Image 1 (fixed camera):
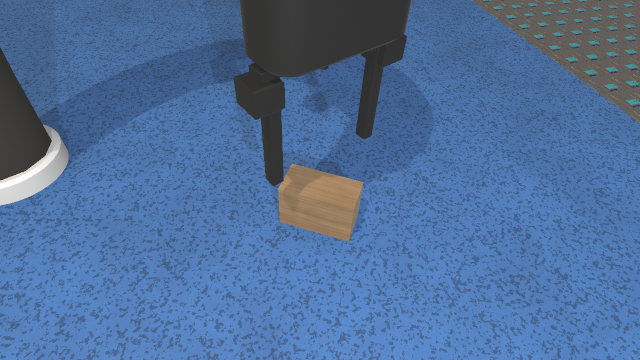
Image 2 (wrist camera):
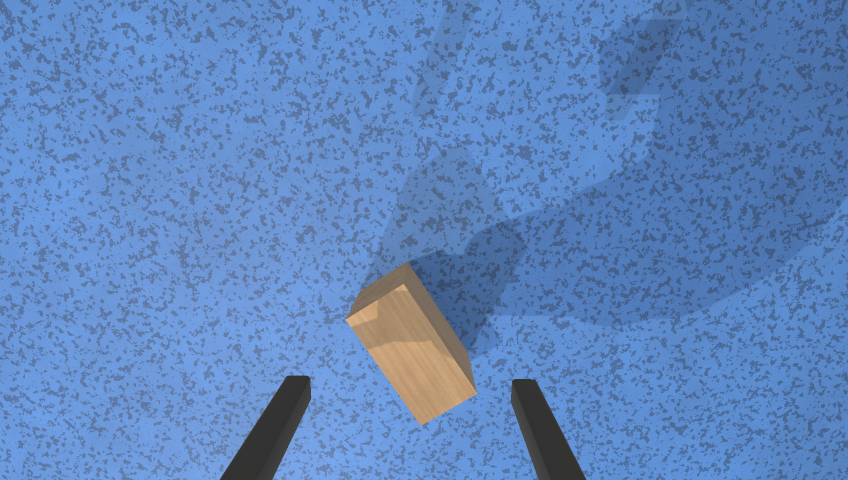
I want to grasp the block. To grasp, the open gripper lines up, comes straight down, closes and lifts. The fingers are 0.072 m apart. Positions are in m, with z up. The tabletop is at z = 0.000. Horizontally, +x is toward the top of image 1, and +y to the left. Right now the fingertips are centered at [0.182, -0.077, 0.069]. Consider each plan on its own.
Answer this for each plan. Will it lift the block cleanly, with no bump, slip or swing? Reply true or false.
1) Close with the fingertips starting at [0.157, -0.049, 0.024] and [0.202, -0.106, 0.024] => true
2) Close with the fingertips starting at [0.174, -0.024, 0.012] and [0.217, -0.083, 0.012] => false
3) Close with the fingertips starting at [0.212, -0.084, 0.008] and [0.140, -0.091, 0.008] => true
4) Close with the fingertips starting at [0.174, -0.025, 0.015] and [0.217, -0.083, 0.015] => false
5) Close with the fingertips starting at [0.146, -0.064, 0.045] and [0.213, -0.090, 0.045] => false
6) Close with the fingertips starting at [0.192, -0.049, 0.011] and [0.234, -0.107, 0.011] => false
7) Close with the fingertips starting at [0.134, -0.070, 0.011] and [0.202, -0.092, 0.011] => true
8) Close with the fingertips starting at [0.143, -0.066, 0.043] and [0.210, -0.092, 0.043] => false
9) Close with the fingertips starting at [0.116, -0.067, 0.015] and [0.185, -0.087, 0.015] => false
